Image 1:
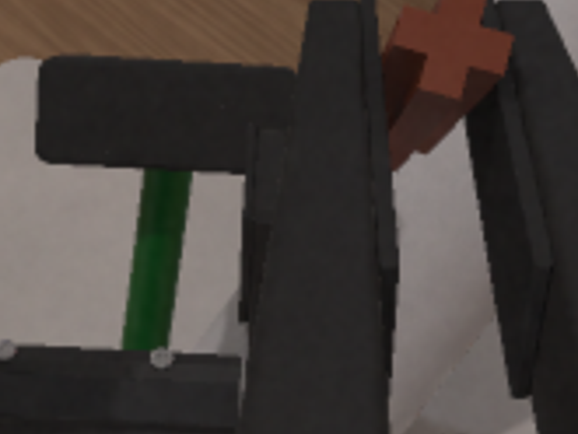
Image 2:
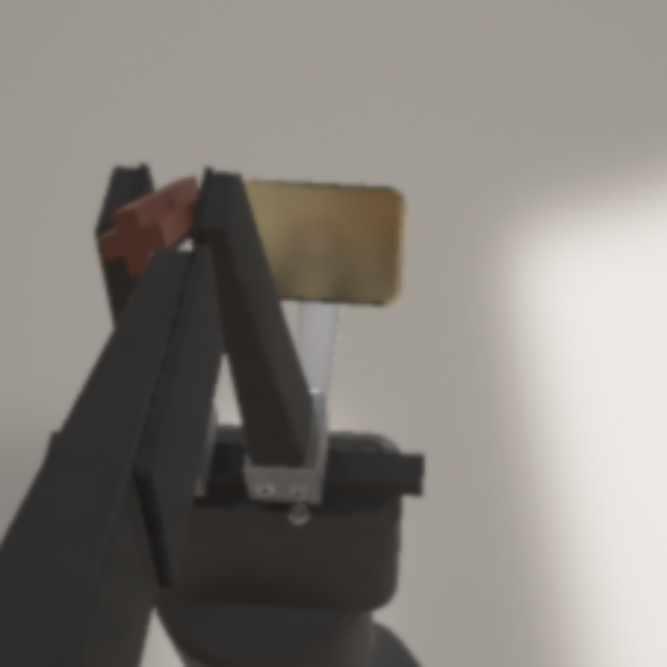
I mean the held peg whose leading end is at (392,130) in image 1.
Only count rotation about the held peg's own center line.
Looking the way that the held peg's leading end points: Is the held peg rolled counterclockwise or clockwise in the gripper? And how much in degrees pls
clockwise, 16°
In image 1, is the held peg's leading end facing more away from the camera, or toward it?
away
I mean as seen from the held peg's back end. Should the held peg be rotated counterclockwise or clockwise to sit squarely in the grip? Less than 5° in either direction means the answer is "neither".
counterclockwise
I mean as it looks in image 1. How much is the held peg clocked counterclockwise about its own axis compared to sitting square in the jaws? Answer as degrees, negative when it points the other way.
-16
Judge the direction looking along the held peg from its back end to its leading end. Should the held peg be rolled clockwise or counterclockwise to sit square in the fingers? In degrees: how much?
counterclockwise, 16°
